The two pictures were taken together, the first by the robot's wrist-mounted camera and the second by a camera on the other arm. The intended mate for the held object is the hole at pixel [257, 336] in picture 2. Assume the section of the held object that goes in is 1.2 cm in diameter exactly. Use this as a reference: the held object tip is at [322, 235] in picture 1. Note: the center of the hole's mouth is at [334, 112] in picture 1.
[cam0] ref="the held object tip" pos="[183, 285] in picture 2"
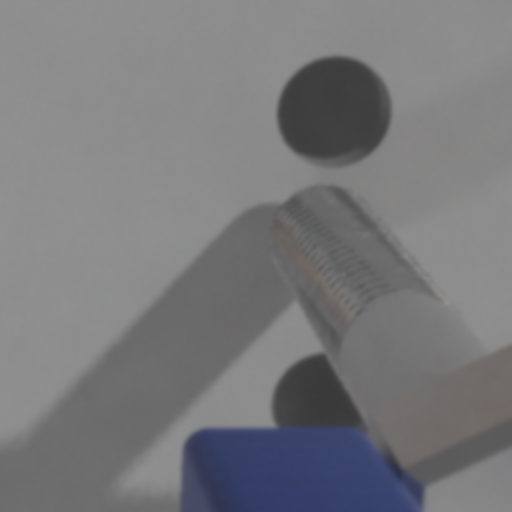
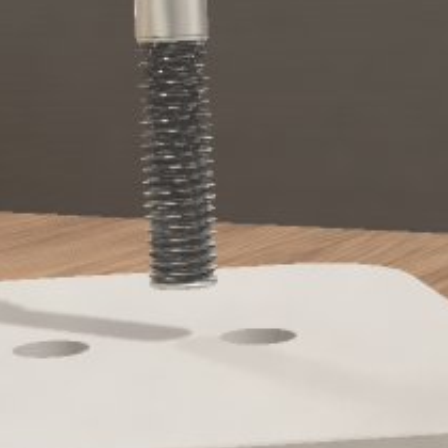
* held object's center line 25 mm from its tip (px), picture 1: [371, 305]
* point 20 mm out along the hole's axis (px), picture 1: [379, 149]
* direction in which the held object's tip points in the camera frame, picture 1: [0.07, -0.18, 0.98]
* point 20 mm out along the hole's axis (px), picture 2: [254, 216]
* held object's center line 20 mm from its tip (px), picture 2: [177, 164]
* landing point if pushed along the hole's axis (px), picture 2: [185, 336]
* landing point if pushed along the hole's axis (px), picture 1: [305, 215]
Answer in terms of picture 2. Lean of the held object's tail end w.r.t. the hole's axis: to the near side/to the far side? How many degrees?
far side, 2 degrees
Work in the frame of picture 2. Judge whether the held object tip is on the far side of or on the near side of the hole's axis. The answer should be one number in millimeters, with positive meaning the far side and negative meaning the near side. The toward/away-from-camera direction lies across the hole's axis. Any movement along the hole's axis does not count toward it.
1
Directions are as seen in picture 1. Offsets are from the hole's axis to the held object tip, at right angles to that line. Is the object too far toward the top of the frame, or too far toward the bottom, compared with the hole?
Too far toward the bottom
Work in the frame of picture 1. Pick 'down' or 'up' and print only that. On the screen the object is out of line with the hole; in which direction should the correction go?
up
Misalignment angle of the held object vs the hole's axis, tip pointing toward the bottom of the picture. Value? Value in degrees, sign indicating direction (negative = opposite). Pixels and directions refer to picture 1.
0
